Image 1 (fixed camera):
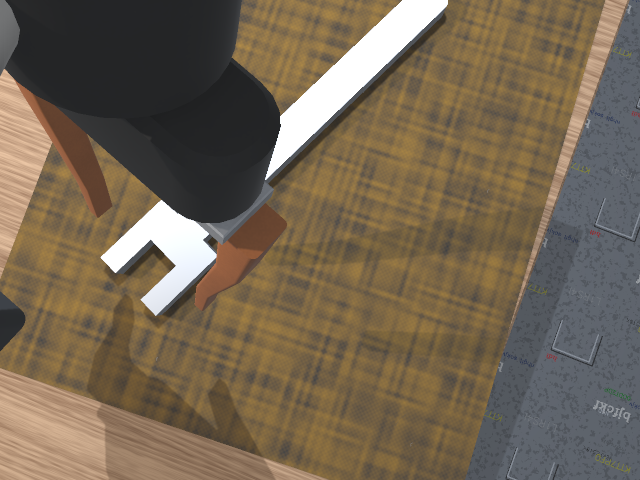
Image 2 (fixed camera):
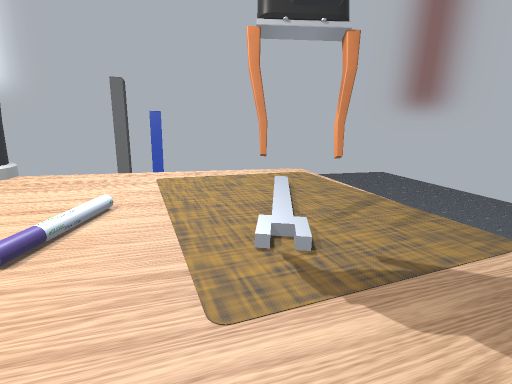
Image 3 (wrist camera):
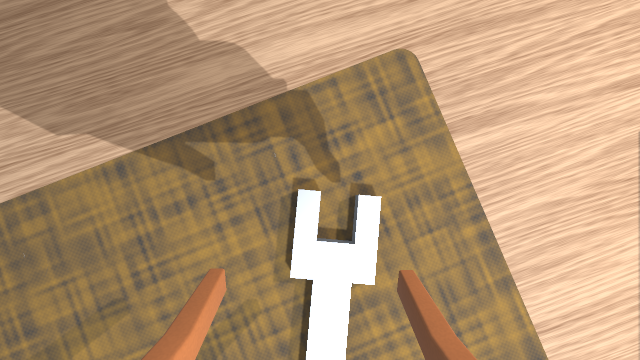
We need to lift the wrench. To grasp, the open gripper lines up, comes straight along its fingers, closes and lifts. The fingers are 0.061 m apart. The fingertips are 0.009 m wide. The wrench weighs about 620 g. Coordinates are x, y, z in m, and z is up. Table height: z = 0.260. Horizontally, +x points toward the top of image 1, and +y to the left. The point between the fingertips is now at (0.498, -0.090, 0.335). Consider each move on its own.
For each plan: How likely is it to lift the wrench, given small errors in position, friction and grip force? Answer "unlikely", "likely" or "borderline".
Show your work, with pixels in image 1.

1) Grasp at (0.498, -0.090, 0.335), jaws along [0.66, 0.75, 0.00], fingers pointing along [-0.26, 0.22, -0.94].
Open fingertips: (105, 211) and (201, 297)
Their height above the table: 0.075 m
Way in: clear.
Between the pads: nothing. They close 0.064 m short of it.
Answer: unlikely

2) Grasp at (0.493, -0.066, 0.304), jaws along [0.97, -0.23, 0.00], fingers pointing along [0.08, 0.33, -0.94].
Open fingertips: (110, 324) and (140, 210)
Their height above the table: 0.044 m
Way in: clear.
Between the pads: nothing. They close 0.031 m short of it.
Answer: unlikely

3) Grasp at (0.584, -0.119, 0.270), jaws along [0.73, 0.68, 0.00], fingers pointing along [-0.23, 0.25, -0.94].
Open fingertips: (204, 81) and (271, 154)
Their height above the table: 0.010 m
Way in: a finger hits the wrench at (279, 147).
Answer: unlikely
